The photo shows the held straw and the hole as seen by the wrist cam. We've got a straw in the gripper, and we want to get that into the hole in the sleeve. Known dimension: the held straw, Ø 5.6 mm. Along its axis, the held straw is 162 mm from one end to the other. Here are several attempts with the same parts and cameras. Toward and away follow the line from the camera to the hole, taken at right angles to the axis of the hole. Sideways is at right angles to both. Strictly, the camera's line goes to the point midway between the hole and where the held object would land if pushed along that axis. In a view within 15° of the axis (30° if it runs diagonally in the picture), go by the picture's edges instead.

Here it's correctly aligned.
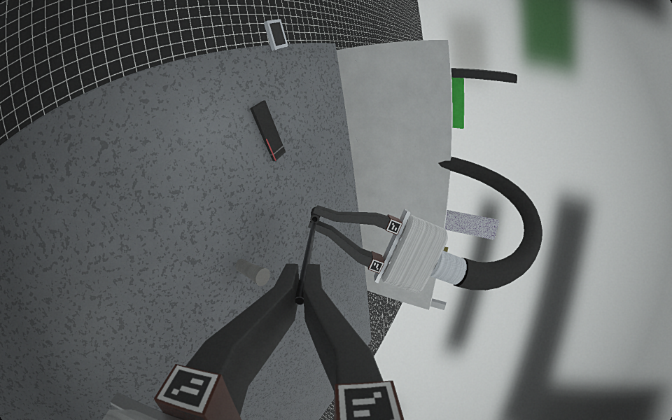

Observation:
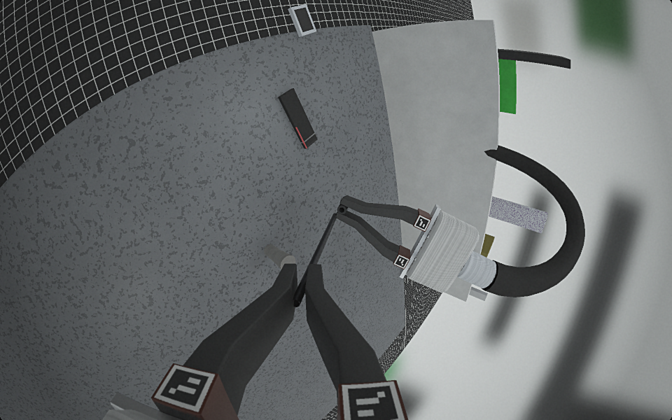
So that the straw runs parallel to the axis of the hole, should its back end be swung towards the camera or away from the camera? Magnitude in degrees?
1° away
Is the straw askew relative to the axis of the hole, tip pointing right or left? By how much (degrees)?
2° left
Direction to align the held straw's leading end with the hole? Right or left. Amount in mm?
3.9 mm right
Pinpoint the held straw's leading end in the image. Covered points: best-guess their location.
[335, 215]

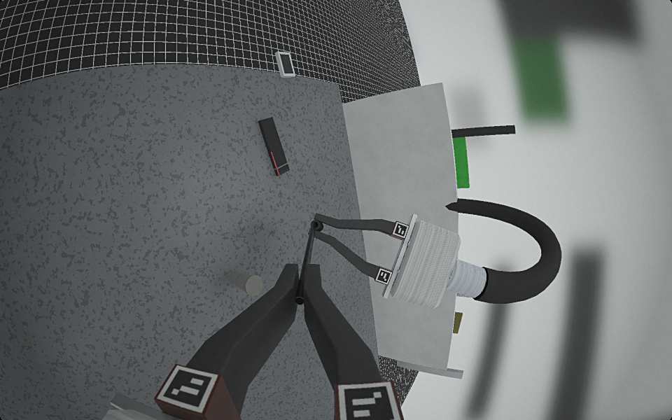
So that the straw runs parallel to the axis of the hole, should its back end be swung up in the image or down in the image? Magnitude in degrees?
18° up
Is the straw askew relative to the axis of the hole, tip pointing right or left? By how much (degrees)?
2° left
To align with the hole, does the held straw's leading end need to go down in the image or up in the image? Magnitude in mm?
0.1 mm down
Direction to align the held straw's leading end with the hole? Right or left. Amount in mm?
1.3 mm right
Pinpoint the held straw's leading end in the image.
[313, 224]

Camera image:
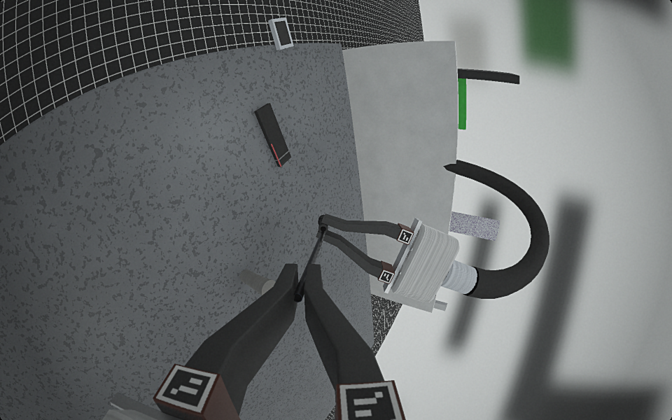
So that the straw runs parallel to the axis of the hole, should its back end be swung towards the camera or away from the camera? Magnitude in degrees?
4° away
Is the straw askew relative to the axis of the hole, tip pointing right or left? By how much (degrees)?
4° right
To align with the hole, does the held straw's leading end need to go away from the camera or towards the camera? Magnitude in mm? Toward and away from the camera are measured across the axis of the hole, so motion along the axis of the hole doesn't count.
2.6 mm towards
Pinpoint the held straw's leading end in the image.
[323, 233]

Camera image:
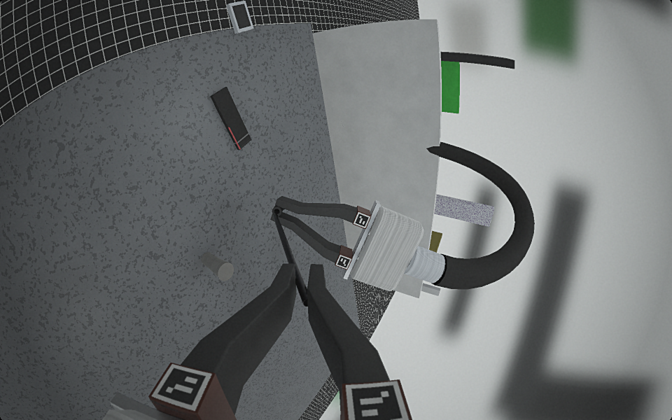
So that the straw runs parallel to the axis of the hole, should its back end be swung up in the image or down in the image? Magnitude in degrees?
1° up
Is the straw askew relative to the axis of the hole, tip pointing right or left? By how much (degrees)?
17° left
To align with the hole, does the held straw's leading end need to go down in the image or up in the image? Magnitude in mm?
2.3 mm up
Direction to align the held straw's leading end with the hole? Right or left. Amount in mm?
0.7 mm left
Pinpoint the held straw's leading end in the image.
[275, 216]

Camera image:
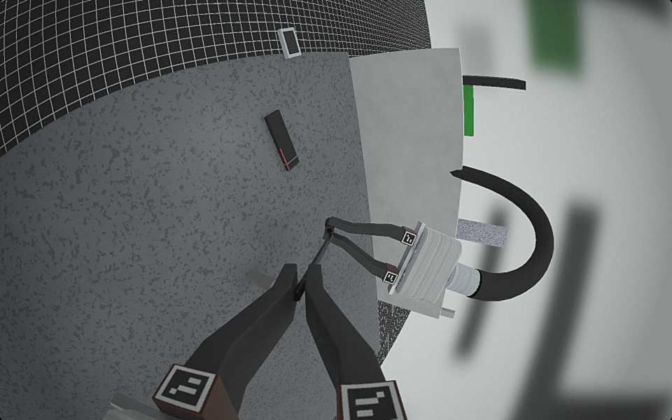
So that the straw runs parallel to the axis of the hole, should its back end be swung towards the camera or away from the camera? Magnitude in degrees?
3° away
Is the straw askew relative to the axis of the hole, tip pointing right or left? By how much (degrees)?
6° right
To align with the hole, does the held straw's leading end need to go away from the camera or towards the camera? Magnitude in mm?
0.2 mm towards
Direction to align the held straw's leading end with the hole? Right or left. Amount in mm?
2.3 mm left
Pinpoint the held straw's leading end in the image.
[330, 235]
